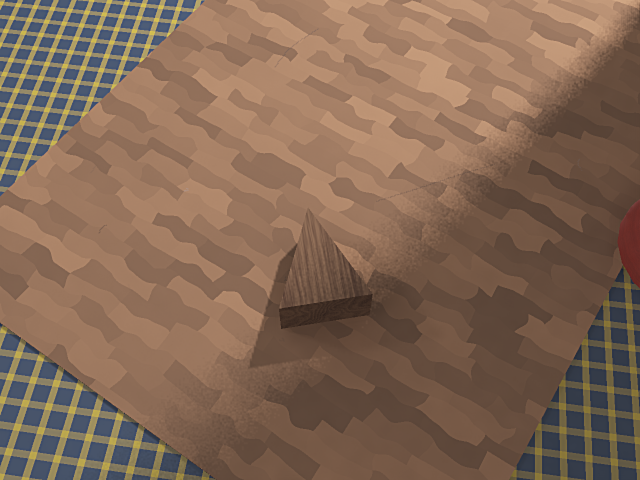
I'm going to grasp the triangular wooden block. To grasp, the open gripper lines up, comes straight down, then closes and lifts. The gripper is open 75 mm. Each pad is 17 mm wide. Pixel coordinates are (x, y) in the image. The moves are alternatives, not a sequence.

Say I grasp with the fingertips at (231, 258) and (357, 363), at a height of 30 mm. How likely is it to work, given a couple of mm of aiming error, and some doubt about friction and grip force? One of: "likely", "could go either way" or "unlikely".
unlikely

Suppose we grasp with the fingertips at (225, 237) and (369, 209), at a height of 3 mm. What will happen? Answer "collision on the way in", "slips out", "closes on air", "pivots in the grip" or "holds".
holds

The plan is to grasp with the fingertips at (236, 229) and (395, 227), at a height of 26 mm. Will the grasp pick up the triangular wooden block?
No.

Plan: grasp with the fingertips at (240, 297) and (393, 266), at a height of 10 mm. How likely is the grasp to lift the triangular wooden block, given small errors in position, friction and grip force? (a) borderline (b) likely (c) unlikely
b

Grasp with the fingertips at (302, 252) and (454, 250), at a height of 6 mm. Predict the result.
A finger hits the triangular wooden block on the way in.

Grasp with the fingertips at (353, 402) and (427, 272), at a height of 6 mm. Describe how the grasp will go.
The fingers miss it, and close on air.
